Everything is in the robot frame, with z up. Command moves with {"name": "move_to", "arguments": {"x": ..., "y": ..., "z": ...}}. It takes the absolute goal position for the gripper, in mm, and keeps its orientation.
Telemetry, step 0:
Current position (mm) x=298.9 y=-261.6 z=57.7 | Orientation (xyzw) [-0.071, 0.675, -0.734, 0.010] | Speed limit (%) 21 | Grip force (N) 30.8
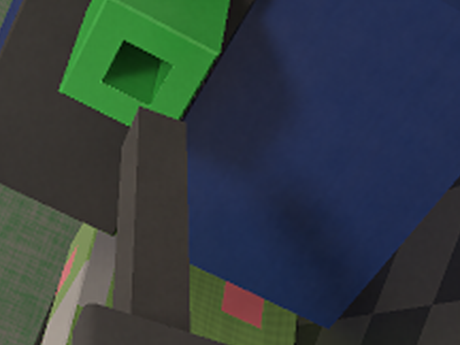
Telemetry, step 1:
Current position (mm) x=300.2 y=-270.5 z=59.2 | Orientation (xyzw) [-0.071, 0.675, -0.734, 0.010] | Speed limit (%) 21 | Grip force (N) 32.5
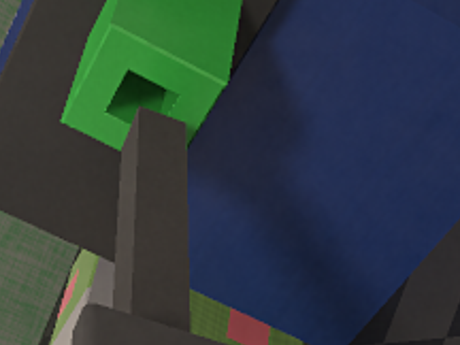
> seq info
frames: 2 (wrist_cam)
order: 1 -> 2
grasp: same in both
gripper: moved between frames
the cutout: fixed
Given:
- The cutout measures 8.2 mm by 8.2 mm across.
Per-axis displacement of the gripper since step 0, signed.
x=1.3 y=-8.9 z=1.5
